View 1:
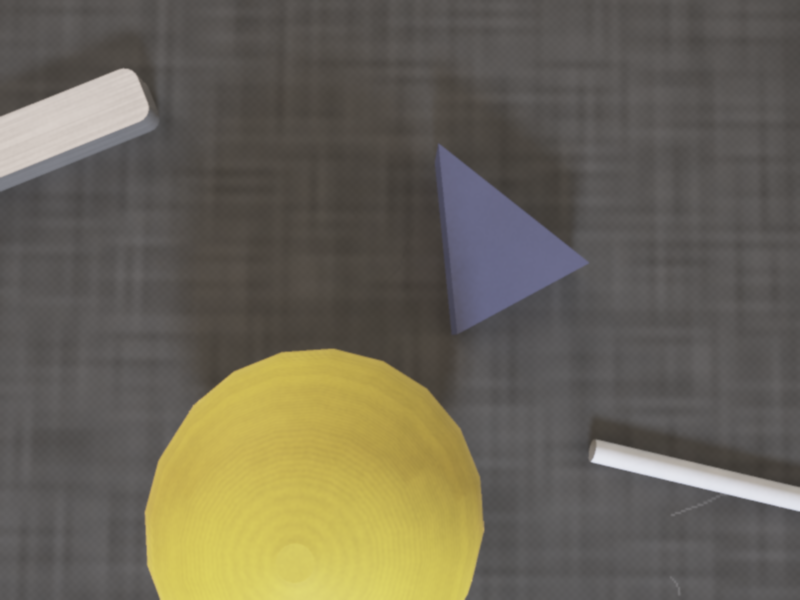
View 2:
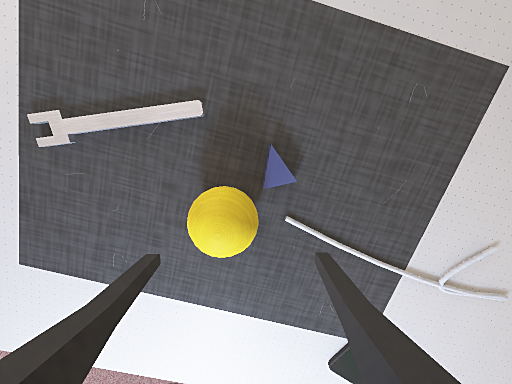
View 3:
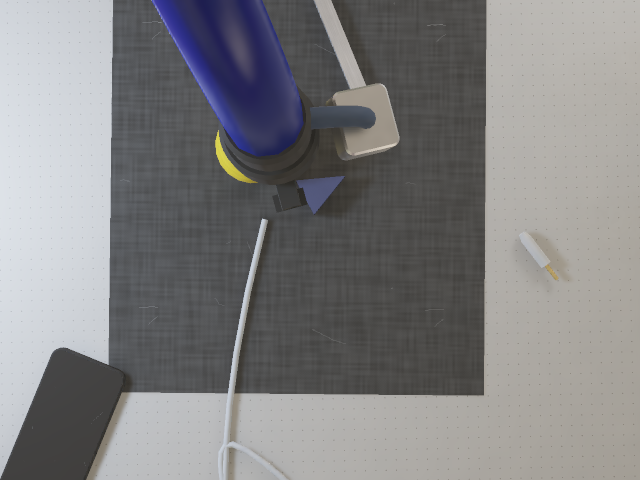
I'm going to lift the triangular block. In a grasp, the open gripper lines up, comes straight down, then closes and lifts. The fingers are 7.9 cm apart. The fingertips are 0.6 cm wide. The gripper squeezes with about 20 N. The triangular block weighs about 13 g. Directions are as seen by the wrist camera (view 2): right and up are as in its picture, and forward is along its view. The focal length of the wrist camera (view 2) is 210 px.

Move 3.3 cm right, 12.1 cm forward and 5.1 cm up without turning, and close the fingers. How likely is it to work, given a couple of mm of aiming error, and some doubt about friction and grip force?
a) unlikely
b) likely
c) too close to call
b

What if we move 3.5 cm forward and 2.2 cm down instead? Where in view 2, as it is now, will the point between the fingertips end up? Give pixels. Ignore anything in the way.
(242, 273)

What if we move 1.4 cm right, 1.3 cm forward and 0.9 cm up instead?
(263, 235)
